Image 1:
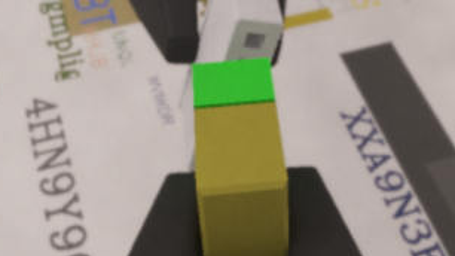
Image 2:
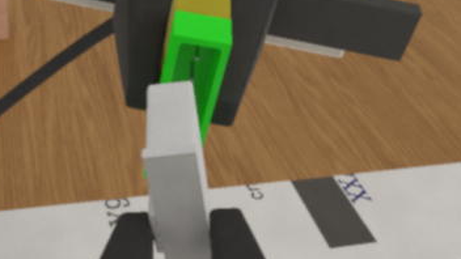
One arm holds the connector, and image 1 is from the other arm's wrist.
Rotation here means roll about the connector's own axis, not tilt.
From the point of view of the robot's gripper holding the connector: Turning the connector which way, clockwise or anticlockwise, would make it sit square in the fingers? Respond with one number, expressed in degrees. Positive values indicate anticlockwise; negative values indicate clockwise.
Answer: -5
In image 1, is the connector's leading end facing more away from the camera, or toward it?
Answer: toward
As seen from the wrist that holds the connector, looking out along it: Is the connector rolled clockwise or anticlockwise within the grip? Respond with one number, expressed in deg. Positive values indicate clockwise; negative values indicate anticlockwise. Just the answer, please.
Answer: -5
